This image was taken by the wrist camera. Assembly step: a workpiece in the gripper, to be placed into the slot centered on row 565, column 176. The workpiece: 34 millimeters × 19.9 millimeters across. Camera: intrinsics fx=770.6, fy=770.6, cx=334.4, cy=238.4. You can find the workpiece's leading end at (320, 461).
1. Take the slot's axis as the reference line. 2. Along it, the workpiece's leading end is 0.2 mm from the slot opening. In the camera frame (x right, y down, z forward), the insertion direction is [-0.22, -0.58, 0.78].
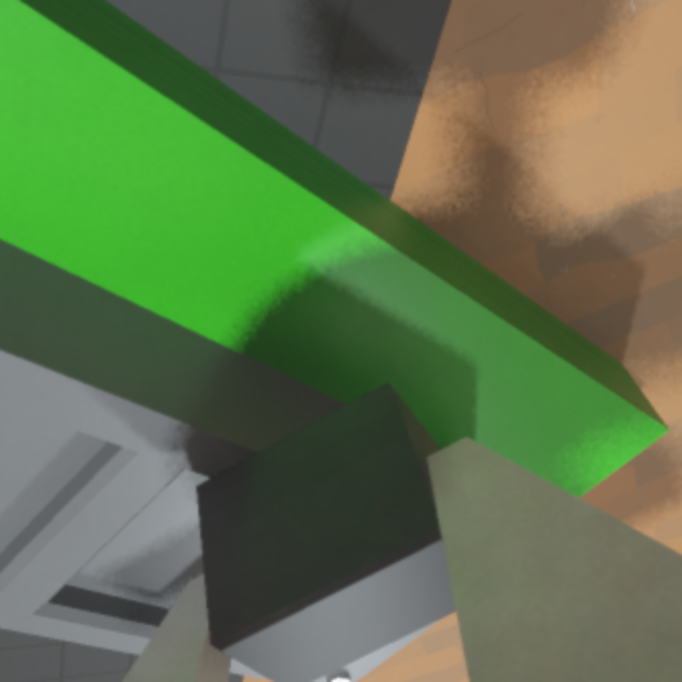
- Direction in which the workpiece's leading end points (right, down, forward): [-0.22, -0.58, 0.78]
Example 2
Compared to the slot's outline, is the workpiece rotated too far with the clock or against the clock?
with
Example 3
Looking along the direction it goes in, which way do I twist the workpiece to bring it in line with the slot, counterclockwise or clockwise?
Twist it 19° counterclockwise.
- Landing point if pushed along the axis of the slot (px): (320, 460)
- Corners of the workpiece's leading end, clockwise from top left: (203, 481), (384, 383), (431, 442), (264, 530)
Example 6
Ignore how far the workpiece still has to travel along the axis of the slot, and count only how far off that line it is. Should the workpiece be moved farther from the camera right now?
Yes
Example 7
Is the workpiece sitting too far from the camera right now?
No
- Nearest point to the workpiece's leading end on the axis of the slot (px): (176, 566)
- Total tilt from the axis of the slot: 0°
